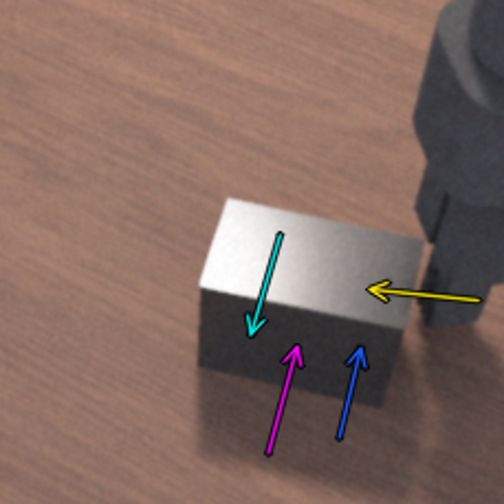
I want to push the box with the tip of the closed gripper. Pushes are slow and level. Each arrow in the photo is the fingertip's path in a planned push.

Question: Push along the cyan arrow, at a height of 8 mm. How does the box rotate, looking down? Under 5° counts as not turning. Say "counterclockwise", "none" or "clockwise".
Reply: counterclockwise
